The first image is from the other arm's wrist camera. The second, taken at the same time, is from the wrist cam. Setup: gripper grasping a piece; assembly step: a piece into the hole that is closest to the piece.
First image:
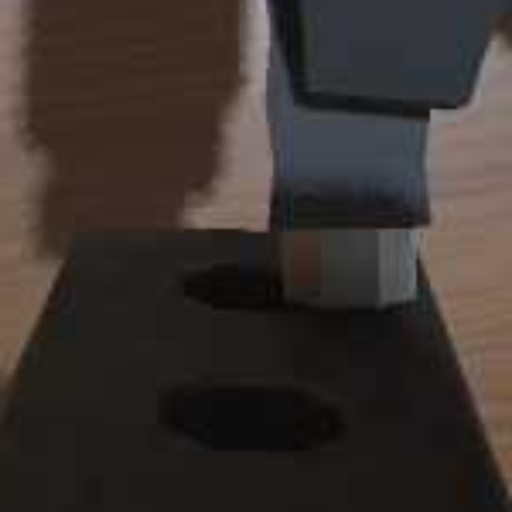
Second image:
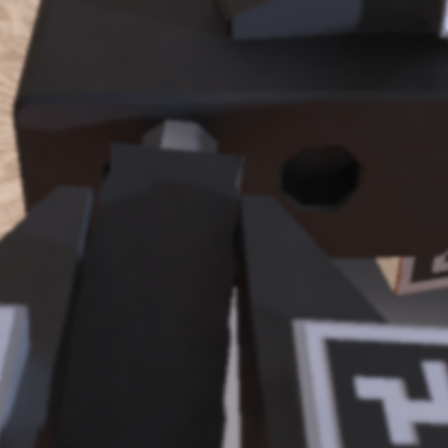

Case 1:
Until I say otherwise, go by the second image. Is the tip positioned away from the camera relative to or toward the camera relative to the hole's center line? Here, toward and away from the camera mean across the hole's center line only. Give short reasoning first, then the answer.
The second image: tip at (180, 147), hole at (143, 180)
The first image: tip at (349, 294), hole at (256, 286)
Let g be the gap along the axis, d the offset away from the second image's camera, and s the offset to the right in the second image
s ≈ 5.3 mm
In the second image it looks -4.9 mm out along the axis: 0.66 g + 0.75 d - 0.02 s = -4.9
In the first image it looks -0.3 mm out along the axis: 0.95 g + 0.01 d - 0.31 s = -0.3
Solving: g = 1.5 mm, d = -7.7 mm
So: toward

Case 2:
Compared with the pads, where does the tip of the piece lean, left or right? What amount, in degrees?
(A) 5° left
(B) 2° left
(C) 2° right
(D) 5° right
D

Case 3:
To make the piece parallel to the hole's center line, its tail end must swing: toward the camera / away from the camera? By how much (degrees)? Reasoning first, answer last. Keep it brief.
If it were straight, the piece would be seen about 39° from end-on
It's seen about 43° from end-on
Its tail end leans 43 - 39 = 4° away from the camera, so its tip points toward the camera
So: toward, 4°

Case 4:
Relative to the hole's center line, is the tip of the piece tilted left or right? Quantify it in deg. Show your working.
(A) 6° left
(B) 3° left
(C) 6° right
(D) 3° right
Tip at (180, 147)
30 mm back along its center line: (154, 323)
If it were straight, that would be at (181, 313)
The difference has a component of 27.6 px left
At about 8.66 px/mm, that's 27.6 / 8.66 = 3.2 mm
Its tail end leans asin(3.2 / 30) = 6° that way, so its tip points right
So: C
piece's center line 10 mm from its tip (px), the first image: (347, 169)
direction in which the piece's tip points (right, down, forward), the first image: [0.03, 0.98, 0.20]
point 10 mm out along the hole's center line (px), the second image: (141, 228)
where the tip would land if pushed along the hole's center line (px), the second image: (180, 141)
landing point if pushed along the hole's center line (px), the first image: (348, 311)
